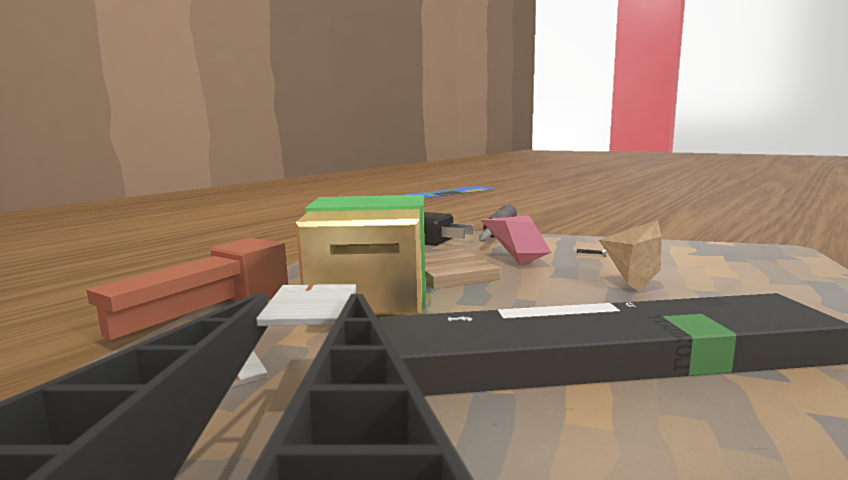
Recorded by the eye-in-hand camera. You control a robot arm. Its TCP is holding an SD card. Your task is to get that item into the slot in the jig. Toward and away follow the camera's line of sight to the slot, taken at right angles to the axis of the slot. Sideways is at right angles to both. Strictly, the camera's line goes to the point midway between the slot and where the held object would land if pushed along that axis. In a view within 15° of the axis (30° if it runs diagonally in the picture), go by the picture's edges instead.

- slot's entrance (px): [364, 248]
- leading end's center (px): [319, 287]
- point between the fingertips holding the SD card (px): [309, 309]
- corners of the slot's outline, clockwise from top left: [329, 244], [399, 243], [399, 253], [330, 254]
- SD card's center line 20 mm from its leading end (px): [309, 307]
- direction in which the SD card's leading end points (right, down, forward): [-0.04, -0.20, 0.98]
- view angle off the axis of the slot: 16°
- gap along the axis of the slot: 22.5 mm
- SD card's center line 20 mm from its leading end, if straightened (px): [306, 309]
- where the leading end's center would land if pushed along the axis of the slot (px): [331, 268]
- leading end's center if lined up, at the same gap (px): [357, 265]
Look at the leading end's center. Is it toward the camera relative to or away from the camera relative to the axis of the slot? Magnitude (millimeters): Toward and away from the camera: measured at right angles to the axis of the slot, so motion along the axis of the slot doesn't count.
away, 12.8 mm
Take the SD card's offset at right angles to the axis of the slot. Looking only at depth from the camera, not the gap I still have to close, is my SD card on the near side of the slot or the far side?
It's on the far side.
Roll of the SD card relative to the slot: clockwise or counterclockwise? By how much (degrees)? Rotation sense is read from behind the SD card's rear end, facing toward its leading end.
clockwise, 1°
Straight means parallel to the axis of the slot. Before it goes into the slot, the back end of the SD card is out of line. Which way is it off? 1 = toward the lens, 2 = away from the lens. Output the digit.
1
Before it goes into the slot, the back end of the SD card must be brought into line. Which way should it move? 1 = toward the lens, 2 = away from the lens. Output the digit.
2
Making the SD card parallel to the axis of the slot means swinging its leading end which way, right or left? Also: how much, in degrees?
right, 1°
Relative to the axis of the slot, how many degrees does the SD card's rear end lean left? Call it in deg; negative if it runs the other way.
-1
